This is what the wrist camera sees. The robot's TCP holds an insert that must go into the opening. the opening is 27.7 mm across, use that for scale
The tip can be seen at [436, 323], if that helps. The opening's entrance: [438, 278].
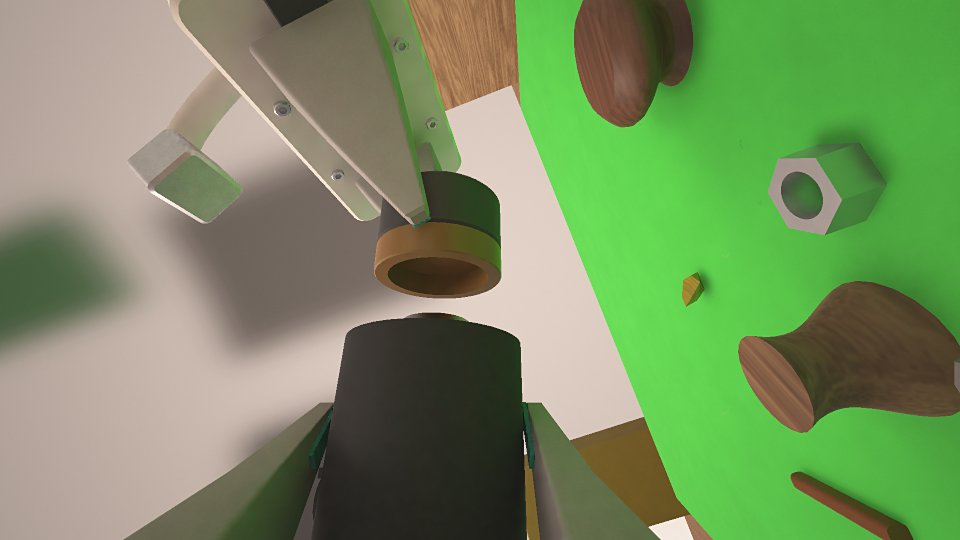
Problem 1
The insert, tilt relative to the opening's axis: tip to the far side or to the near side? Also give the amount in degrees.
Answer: 2° to the far side

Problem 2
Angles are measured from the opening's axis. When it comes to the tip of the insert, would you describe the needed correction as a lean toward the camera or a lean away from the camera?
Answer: Toward

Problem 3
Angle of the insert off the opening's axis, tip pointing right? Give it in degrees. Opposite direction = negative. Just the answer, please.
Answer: 1

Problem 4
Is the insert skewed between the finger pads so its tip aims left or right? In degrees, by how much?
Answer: 1° right

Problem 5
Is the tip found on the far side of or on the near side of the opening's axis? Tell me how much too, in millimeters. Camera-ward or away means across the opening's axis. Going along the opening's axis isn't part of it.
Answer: 14.4 mm to the far side

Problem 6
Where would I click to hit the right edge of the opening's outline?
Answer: [487, 280]

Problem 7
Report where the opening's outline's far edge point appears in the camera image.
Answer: [437, 295]

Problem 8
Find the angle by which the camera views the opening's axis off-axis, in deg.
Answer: 68

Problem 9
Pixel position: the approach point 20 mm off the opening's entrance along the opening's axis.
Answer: [434, 350]

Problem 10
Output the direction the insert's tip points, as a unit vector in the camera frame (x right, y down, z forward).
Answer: [0.01, -0.90, 0.43]

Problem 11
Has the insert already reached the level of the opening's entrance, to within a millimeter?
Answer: no

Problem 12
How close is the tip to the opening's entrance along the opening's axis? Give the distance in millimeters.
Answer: 9.0 mm

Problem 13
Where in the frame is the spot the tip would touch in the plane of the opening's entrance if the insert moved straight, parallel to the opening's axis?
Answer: [437, 295]
